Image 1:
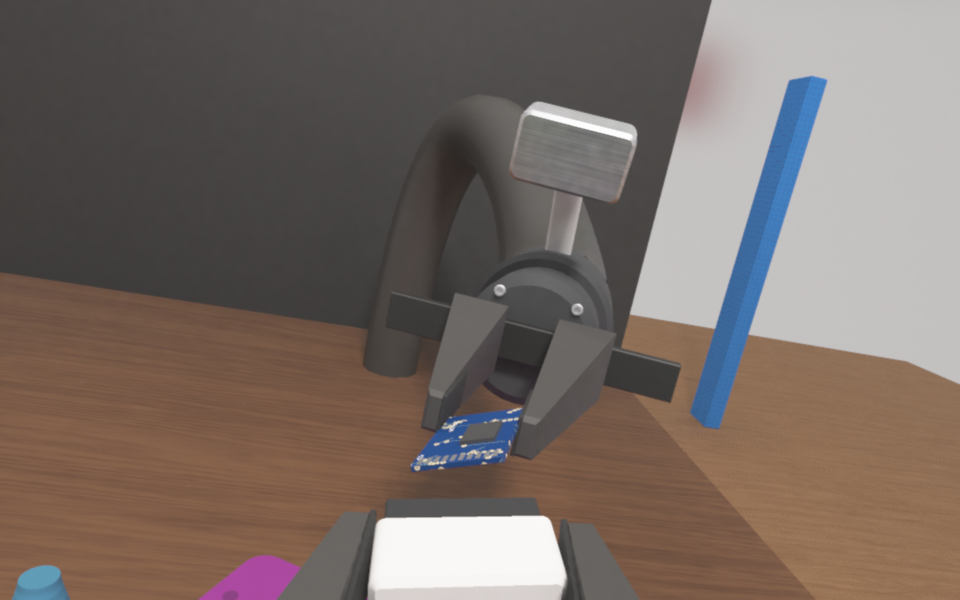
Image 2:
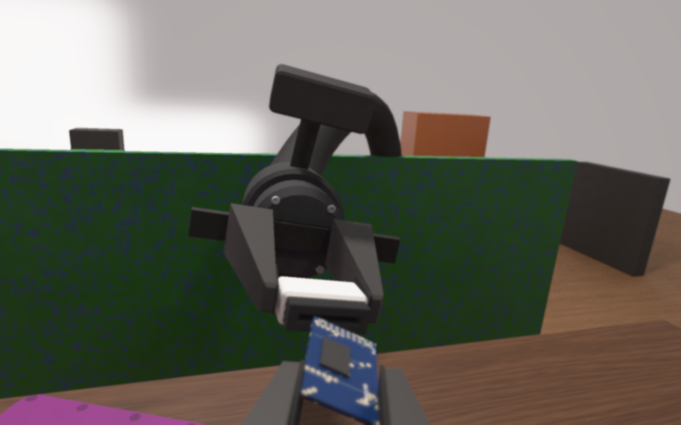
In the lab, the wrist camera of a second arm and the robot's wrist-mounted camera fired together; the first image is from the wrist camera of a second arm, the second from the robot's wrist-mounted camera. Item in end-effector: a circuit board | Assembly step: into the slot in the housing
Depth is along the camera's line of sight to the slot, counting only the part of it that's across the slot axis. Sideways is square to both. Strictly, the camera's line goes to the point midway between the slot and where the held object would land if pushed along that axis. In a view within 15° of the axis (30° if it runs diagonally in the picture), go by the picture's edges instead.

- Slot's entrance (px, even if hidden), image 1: (461, 517)
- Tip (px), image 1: (456, 464)
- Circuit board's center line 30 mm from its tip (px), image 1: (482, 420)
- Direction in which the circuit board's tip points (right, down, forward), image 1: [-0.20, 0.15, -0.97]
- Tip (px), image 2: (344, 331)
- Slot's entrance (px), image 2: (329, 320)
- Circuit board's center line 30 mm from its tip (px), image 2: (340, 398)
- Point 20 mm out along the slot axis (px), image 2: (346, 348)
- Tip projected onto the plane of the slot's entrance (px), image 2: (332, 312)
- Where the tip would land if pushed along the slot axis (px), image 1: (459, 505)

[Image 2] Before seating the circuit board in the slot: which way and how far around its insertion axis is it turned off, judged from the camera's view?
clockwise 14.5°

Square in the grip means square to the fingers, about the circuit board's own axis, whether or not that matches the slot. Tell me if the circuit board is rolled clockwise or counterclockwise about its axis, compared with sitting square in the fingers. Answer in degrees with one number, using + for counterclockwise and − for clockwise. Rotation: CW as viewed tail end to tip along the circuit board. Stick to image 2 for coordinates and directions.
-23.6

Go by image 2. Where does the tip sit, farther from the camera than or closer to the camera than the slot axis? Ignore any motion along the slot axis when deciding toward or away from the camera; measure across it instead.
Closer

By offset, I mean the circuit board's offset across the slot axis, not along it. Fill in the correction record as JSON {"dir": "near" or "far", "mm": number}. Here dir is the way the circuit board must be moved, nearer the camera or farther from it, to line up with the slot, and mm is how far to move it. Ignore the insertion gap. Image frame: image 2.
{"dir": "far", "mm": 2}

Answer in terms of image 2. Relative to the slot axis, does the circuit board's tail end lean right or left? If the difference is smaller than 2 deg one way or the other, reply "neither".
Left

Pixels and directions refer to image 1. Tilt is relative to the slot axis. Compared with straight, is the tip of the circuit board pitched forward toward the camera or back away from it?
The tip is pitched forward toward the camera.

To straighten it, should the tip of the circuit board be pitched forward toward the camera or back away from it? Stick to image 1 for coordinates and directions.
The tip should be pitched back away from the camera.
